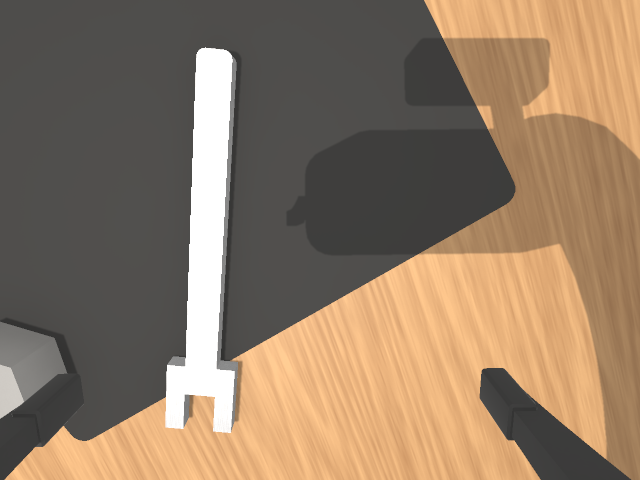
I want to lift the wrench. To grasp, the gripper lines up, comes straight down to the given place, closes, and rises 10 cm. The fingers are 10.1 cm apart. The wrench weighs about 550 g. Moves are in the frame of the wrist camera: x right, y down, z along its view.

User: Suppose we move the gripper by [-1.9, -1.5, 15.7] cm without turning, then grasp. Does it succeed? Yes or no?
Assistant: No

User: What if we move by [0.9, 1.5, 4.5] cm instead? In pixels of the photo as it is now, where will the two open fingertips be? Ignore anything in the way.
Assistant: [180, 384] and [456, 381]
